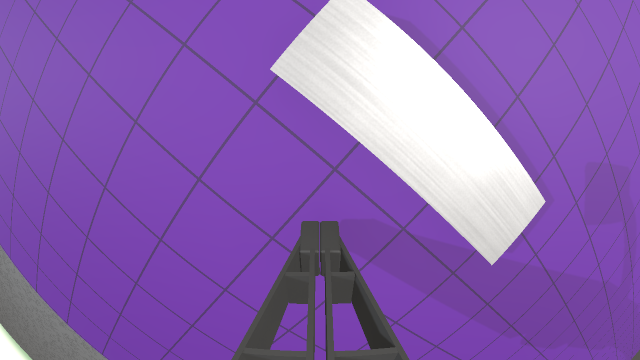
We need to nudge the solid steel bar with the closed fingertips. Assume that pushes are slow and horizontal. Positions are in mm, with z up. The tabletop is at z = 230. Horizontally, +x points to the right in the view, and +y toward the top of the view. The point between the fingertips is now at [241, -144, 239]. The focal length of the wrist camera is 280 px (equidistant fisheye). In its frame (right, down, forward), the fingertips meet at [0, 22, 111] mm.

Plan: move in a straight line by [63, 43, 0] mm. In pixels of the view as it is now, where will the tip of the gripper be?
[476, 131]

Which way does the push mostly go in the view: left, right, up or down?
right

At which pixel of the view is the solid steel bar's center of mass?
[432, 139]

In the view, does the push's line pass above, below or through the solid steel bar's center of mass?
Below it

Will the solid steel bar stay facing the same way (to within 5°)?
No

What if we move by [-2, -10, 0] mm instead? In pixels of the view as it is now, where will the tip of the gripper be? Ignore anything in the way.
[315, 254]
